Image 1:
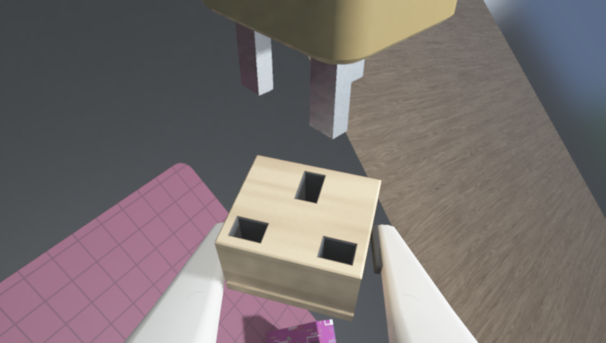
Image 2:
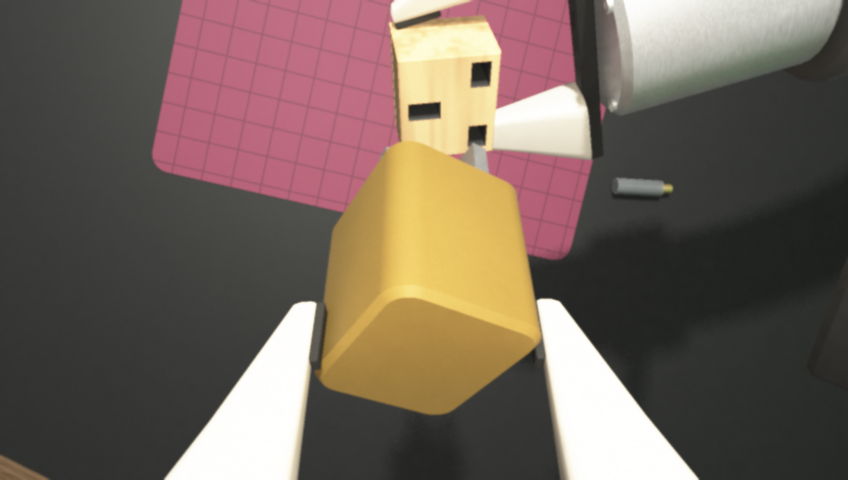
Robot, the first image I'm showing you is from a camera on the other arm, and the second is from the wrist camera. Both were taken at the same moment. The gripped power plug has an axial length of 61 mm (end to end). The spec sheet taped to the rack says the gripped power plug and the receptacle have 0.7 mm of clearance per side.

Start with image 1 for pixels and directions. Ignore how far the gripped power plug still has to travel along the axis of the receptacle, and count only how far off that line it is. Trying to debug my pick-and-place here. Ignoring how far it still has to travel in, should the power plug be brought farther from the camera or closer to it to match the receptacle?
Closer
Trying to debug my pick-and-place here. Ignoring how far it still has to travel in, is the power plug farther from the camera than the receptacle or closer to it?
Farther
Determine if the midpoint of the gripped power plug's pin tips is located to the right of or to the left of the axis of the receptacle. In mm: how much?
right, 3.9 mm
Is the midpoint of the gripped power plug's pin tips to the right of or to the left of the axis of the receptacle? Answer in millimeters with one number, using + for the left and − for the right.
-3.9
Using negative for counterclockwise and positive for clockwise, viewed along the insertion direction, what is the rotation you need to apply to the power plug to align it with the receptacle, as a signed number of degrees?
-31°
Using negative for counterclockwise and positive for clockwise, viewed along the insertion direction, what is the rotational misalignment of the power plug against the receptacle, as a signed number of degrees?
+31°
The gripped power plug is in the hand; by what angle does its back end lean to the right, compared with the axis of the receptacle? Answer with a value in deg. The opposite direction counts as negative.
0
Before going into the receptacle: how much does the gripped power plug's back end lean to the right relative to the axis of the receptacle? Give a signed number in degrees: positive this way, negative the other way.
0
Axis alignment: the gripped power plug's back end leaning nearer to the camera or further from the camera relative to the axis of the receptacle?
further
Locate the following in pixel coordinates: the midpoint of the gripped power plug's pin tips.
[321, 92]
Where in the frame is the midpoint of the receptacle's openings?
[302, 208]
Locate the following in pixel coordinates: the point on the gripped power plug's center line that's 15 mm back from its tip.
[324, 26]
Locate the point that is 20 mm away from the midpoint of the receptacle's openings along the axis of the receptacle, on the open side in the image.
[302, 153]
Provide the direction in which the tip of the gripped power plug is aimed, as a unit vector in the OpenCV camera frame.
[0.00, 0.76, 0.65]
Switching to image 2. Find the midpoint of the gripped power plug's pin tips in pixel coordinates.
[420, 166]
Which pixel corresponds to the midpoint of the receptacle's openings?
[448, 109]
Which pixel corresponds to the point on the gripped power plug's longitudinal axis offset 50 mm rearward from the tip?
[423, 318]
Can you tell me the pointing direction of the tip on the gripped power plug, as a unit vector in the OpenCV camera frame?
[-0.01, -0.74, 0.68]
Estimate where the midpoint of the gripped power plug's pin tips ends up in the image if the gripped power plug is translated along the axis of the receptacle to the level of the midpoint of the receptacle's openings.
[408, 110]
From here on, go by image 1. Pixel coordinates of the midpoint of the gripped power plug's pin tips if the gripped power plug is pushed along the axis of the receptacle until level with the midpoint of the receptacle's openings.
[318, 174]
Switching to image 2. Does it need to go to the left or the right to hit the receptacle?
right
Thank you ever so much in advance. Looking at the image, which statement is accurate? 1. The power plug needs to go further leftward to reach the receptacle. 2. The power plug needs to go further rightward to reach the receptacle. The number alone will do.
2
